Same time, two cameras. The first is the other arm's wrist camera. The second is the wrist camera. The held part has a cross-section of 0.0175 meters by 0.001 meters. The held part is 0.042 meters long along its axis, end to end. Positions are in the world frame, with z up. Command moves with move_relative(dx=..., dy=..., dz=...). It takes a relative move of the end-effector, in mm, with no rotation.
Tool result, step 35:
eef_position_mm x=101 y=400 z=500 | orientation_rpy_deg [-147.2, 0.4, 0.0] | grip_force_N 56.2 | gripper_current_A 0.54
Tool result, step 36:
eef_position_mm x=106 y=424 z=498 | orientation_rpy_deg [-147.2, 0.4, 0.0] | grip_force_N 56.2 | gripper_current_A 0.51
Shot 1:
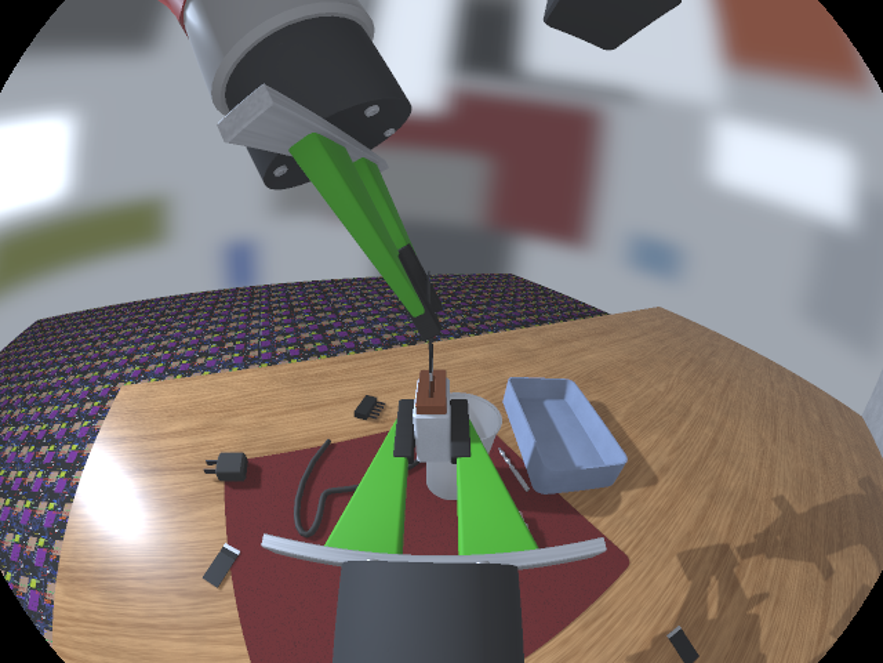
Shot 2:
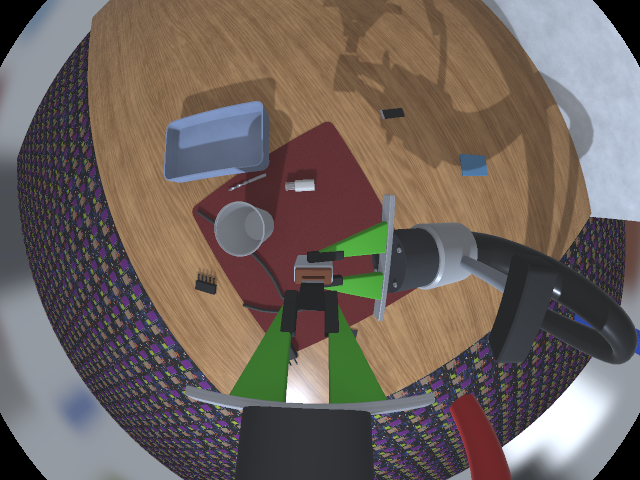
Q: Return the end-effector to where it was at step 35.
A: move_relative(dx=-5, dy=-24, dz=2)
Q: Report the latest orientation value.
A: [-147.2, 0.4, 0.0]
